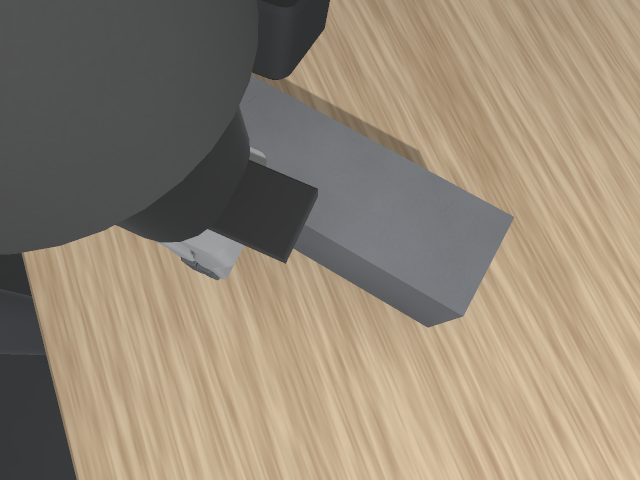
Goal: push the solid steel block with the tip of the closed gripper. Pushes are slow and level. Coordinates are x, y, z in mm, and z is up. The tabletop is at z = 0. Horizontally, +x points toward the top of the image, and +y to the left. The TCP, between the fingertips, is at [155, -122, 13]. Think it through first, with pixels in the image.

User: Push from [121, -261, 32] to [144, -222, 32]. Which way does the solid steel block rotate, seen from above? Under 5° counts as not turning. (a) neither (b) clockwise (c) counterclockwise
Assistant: Center of mass: [345, 209]
Path: [544, 319] to [444, 262]
The line of the push goes through the center of mass.
That leaves almost no lever to turn it.
Answer: a
